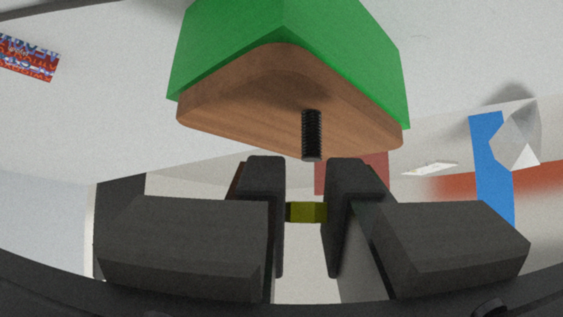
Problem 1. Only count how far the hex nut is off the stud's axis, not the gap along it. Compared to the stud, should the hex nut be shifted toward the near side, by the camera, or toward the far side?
Toward the far side, 4 mm.
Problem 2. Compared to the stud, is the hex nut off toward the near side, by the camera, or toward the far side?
Toward the near side, 4 mm.
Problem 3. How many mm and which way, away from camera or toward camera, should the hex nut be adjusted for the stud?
4 mm away from the camera.
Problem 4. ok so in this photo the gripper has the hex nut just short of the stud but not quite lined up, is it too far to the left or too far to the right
too far to the left
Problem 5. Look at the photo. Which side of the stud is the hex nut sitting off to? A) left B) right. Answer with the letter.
A
